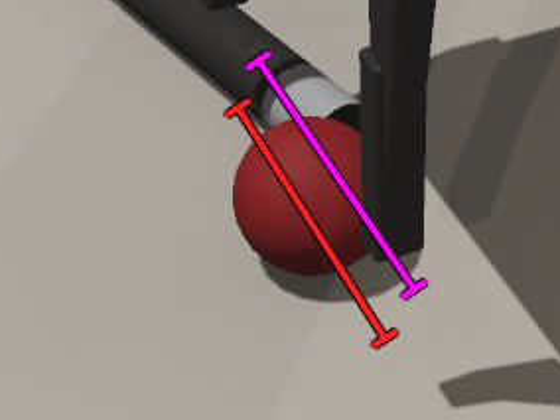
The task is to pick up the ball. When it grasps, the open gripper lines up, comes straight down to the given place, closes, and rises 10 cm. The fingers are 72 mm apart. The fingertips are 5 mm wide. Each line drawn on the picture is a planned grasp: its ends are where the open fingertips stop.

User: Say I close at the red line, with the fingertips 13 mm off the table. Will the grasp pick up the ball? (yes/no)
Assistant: yes
